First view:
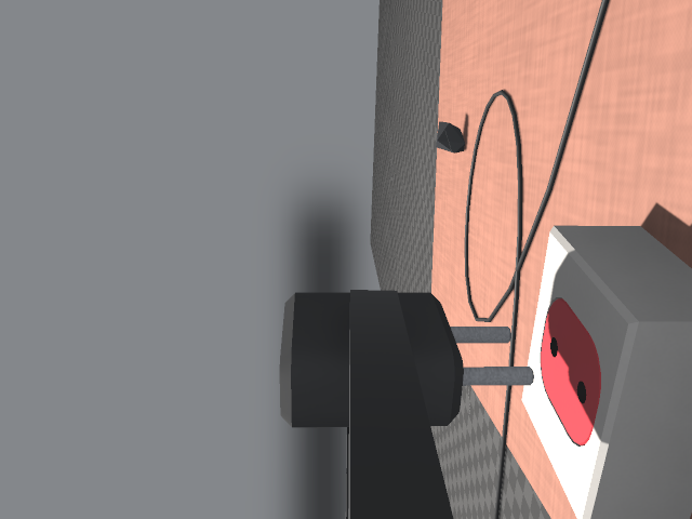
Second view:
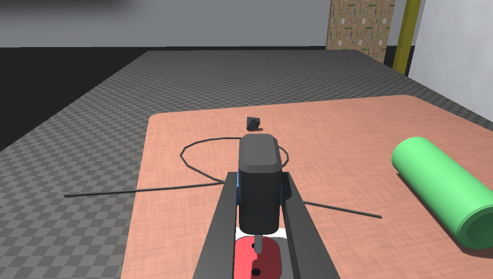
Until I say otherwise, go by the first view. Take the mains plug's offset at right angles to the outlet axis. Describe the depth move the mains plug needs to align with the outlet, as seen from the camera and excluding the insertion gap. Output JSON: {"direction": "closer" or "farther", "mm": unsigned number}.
{"direction": "closer", "mm": 3.8}

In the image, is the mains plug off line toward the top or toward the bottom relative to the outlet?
Toward the top
